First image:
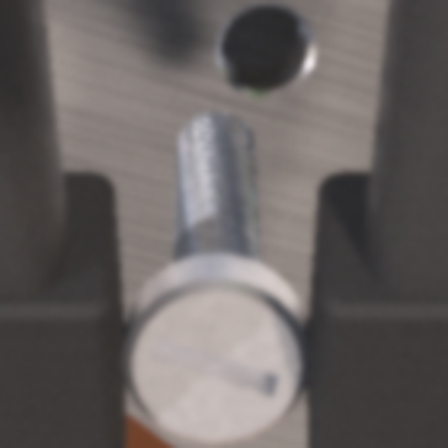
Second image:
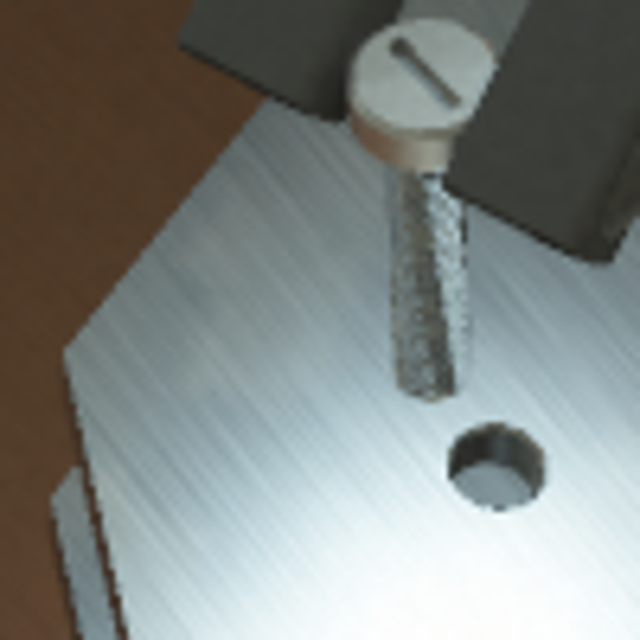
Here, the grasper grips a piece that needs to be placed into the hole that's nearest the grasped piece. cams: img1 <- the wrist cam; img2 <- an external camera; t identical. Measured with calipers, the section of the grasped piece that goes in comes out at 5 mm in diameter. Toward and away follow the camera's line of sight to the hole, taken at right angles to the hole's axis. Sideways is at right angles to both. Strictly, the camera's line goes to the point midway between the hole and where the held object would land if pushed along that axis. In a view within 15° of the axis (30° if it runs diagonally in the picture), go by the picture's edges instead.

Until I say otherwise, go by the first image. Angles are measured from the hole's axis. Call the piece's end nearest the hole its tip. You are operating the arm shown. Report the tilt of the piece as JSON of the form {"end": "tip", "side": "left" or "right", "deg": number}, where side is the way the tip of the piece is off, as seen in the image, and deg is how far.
{"end": "tip", "side": "right", "deg": 7}

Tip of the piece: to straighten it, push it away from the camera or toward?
Toward

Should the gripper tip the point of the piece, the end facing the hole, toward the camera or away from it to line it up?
Toward the camera

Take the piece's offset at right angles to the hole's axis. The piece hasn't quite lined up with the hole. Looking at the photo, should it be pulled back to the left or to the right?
It should be pulled back to the right.

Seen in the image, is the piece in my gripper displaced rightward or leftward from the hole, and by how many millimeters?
Leftward, 5 mm

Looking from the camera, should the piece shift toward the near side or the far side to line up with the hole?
Near side

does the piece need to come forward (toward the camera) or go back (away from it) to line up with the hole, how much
forward, 1 mm
